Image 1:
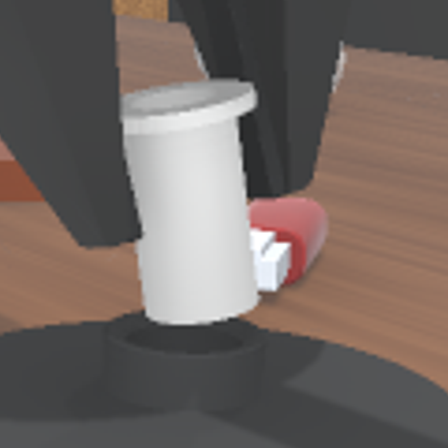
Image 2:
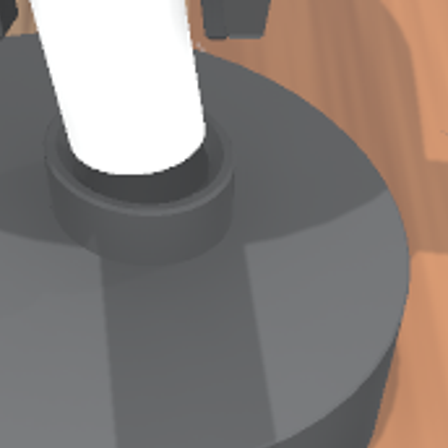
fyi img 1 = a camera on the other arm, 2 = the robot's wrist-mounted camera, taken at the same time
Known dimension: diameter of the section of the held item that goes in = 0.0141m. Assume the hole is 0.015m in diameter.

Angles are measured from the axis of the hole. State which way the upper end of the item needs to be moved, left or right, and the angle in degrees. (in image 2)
Right, 9.0 degrees
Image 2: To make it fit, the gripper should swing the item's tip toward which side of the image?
Left
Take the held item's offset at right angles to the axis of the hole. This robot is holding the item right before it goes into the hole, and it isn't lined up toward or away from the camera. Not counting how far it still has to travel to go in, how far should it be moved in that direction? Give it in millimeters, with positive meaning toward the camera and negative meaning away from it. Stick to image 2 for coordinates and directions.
-3.4 mm
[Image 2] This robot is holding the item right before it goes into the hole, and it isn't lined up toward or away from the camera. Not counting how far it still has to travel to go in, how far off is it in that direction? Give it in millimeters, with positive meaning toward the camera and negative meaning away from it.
+3.4 mm
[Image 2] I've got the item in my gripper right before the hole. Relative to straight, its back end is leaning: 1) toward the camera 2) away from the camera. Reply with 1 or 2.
2
